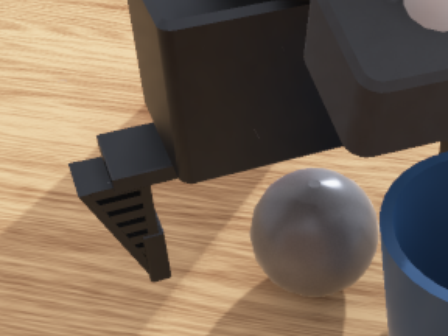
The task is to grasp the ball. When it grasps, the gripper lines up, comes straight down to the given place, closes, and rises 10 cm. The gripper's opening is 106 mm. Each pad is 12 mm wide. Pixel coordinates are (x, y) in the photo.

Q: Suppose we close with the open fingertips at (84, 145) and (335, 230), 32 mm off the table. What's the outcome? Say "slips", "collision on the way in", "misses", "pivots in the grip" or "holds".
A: collision on the way in
